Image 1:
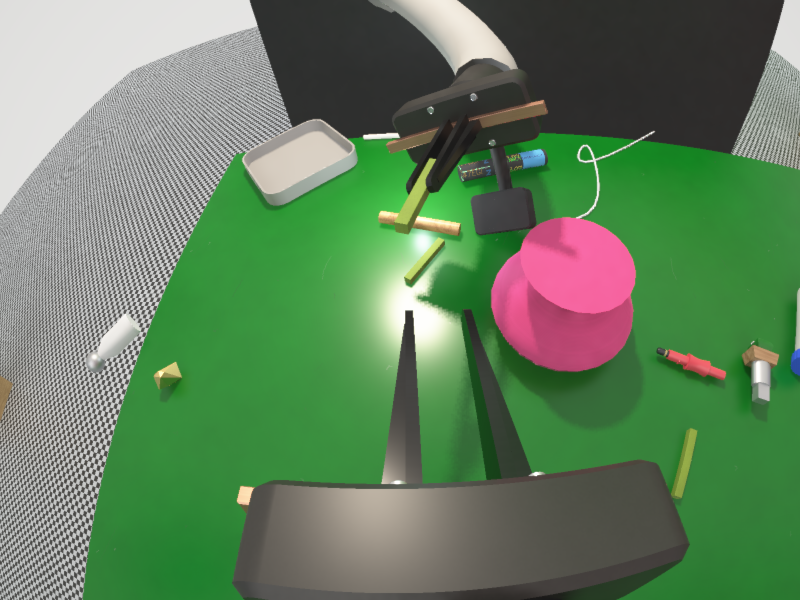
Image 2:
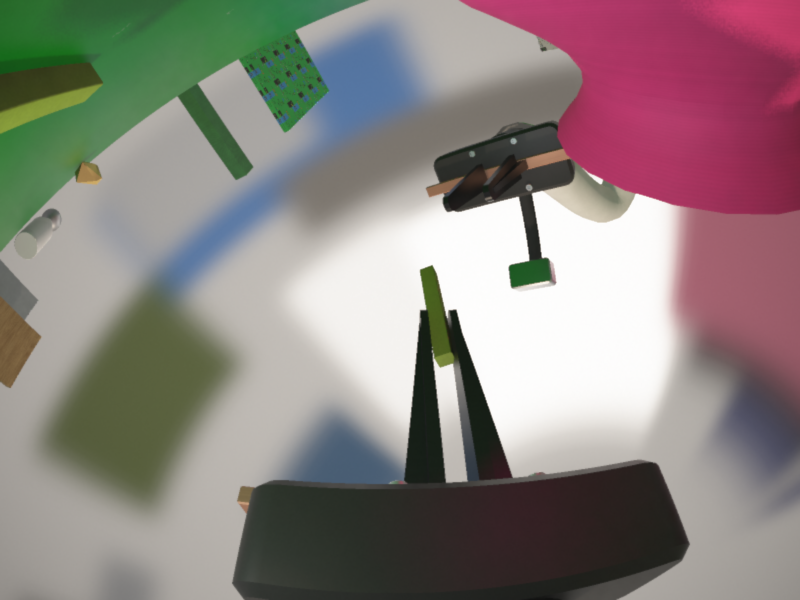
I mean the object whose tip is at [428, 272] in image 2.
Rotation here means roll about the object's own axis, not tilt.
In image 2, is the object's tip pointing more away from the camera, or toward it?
away
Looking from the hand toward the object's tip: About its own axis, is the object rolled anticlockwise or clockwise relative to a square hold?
anticlockwise
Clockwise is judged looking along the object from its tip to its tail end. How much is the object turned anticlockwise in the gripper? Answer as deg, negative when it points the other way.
-23.0
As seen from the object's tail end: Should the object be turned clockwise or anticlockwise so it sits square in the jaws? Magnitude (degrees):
clockwise, 23.0 degrees
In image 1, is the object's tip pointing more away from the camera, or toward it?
toward
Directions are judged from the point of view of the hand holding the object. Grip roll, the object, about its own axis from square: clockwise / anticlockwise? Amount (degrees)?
anticlockwise, 23.0 degrees
